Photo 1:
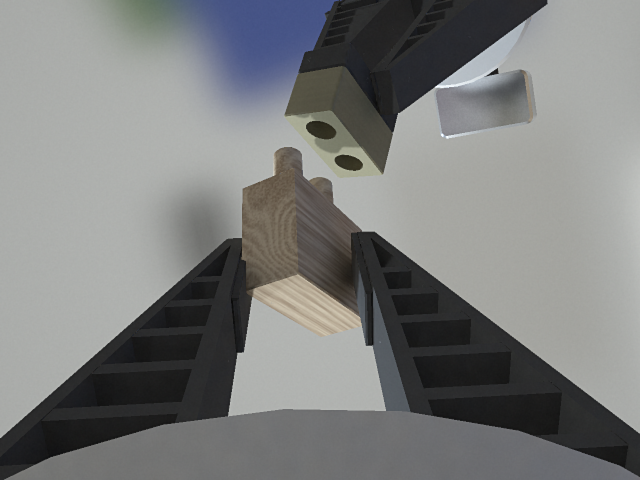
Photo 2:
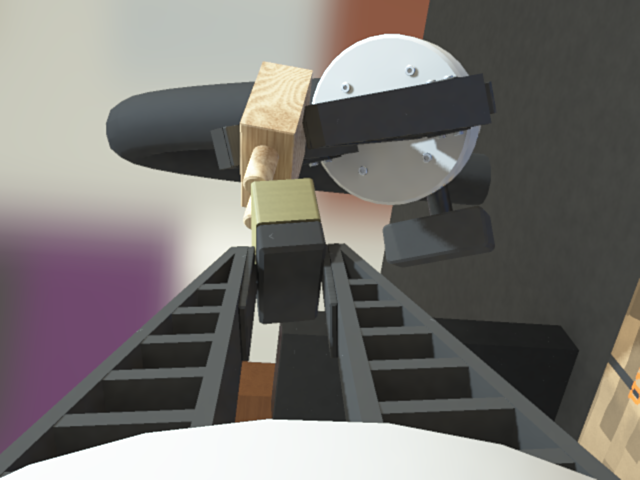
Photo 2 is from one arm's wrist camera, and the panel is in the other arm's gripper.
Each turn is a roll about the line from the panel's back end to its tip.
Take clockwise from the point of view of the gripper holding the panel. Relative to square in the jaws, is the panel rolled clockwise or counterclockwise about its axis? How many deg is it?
counterclockwise, 30 deg

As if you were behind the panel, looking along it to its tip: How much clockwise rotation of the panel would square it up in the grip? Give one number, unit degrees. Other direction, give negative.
30

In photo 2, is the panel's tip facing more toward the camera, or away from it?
toward

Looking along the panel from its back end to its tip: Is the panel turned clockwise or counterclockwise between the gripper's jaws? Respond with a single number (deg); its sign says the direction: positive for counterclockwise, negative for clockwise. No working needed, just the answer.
30

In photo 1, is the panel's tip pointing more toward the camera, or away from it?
away
